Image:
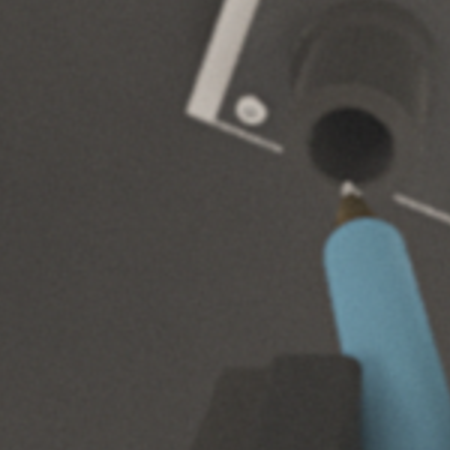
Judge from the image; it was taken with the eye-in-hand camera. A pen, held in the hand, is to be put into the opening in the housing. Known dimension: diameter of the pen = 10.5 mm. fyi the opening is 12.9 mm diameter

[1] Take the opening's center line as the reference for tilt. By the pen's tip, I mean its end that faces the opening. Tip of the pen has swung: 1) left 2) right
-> 1

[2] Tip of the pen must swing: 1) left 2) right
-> 2

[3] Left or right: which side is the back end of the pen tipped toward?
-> Right

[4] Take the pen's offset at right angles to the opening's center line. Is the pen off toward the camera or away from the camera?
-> away from the camera

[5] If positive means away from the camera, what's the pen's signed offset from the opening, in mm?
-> +1.4 mm

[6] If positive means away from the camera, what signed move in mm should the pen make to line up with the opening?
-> -1.4 mm

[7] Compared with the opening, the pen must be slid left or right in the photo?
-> Left

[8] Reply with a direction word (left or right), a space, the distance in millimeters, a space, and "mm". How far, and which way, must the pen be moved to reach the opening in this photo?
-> left 0.8 mm
